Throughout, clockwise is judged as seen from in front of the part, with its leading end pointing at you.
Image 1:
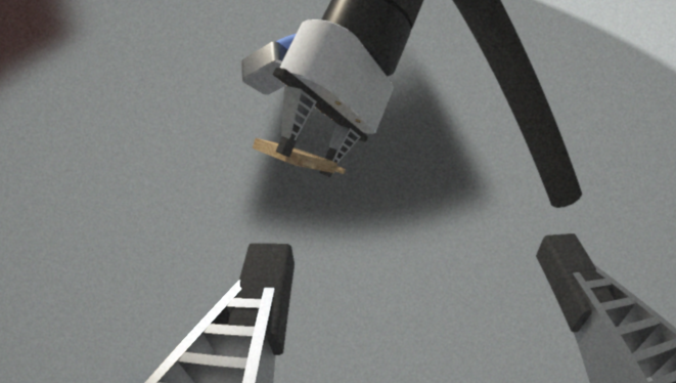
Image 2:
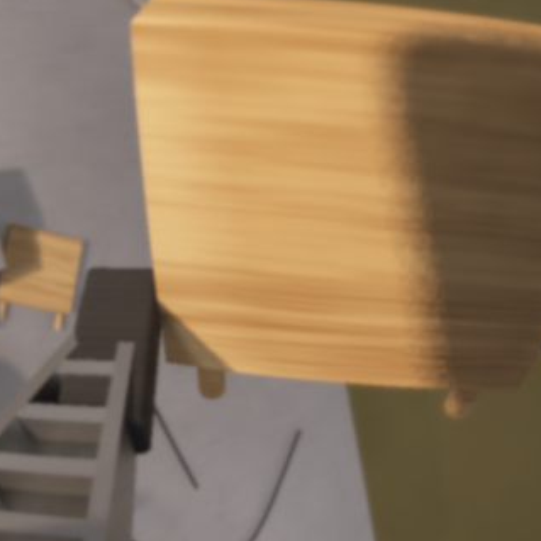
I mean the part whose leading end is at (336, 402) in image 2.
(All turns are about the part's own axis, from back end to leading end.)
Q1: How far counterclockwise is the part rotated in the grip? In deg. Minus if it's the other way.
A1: +9
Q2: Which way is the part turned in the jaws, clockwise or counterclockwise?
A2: counterclockwise
